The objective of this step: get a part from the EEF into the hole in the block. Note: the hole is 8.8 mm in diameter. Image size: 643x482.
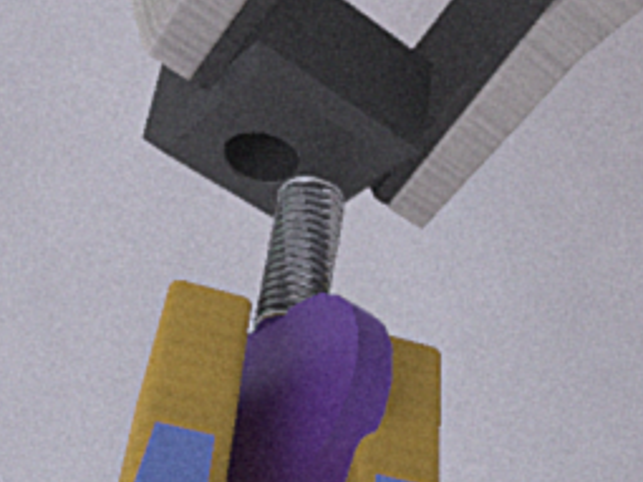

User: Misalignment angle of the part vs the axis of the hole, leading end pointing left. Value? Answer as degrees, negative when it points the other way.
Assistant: 0
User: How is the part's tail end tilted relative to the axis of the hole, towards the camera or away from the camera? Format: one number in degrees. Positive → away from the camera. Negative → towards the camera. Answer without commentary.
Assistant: 0
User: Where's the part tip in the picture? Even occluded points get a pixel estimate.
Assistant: [312, 196]
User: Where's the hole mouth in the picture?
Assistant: [261, 158]
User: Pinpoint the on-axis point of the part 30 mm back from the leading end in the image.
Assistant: [272, 416]
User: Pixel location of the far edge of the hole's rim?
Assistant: [257, 181]
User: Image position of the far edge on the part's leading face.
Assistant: [308, 215]
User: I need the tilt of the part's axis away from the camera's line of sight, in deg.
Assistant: 52°
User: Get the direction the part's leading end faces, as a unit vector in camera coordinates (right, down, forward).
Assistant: [0.08, -0.86, 0.50]
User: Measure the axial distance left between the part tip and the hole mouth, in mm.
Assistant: 4 mm
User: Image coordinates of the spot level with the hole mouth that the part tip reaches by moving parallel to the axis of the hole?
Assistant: [317, 170]
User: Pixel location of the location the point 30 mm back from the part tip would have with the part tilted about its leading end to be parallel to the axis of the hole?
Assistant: [272, 416]
